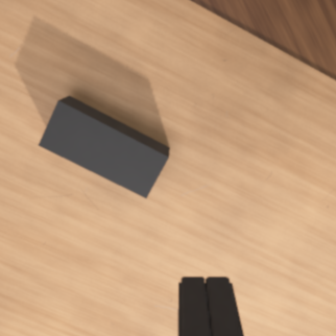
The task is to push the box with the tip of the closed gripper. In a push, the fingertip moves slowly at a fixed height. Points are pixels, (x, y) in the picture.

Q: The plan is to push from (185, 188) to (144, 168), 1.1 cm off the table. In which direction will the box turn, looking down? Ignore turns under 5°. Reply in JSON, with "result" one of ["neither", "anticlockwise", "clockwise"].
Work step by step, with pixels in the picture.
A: In the picture, it goes mostly left.
The center of mass is at (107, 146).
The push's line passes through the center of mass.
Pushing left, through the center of mass, slides it with almost no turn.
Answer: {"result": "neither"}
